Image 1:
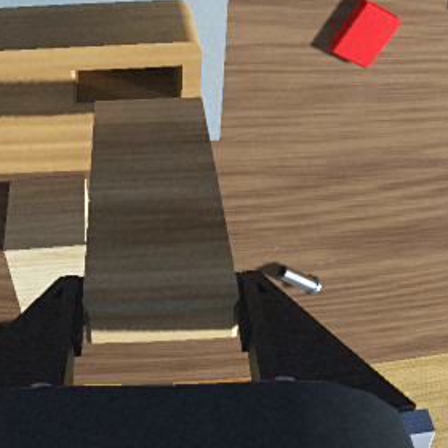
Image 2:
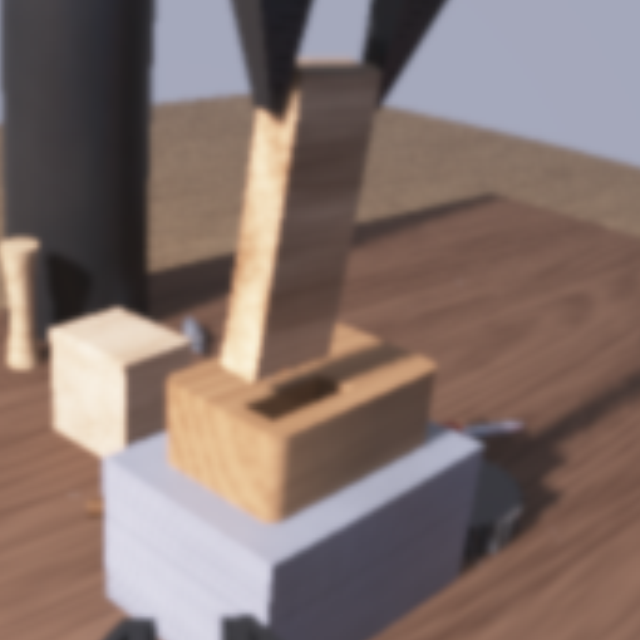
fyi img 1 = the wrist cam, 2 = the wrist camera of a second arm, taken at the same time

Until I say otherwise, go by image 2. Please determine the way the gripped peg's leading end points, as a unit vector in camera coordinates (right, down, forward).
[-0.10, 0.89, 0.43]
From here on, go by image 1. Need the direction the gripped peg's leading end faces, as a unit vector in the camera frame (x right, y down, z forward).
[-0.02, -0.45, 0.89]
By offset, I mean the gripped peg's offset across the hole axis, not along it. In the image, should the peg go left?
Yes
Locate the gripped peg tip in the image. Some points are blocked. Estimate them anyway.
[148, 114]
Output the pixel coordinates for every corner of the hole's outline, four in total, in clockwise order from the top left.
[74, 72], [179, 67], [178, 100], [77, 105]
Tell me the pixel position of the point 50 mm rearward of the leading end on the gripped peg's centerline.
[155, 223]
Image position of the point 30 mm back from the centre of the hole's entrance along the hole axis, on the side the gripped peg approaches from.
[133, 150]
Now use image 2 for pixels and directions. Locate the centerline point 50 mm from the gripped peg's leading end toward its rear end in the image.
[306, 188]
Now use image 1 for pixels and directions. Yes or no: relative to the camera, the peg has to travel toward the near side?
Yes
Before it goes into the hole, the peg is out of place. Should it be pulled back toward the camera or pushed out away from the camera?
Pulled back
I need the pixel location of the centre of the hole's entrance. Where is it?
[127, 86]
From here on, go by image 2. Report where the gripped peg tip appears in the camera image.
[276, 363]
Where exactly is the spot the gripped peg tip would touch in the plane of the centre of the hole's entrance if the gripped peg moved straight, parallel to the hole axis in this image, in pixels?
[274, 396]
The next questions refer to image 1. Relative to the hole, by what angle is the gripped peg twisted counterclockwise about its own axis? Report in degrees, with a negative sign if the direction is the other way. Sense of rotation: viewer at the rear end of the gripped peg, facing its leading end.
1
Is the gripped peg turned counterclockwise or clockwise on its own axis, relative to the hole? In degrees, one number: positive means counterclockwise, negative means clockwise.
1
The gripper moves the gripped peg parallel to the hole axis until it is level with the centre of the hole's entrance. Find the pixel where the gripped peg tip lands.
[146, 94]
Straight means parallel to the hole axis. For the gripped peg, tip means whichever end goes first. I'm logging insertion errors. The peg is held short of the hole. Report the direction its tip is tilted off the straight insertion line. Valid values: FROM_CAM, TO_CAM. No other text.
FROM_CAM
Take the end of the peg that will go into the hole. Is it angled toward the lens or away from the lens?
Away from the lens
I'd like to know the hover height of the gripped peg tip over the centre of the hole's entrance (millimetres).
10.1 mm
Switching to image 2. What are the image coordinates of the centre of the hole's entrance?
[296, 395]
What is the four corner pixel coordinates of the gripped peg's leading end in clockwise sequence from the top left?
[227, 368], [298, 345], [322, 358], [251, 383]
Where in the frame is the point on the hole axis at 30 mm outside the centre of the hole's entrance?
[303, 294]
